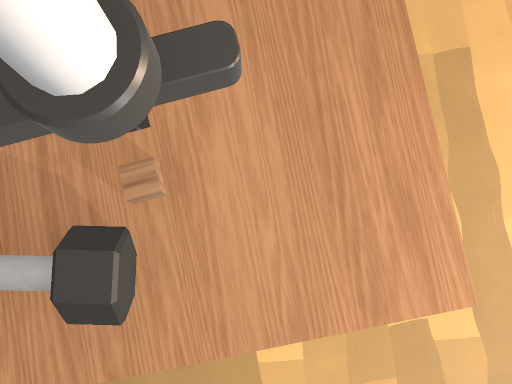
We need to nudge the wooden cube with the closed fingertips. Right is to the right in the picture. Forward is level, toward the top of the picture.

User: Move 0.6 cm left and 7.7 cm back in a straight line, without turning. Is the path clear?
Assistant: No
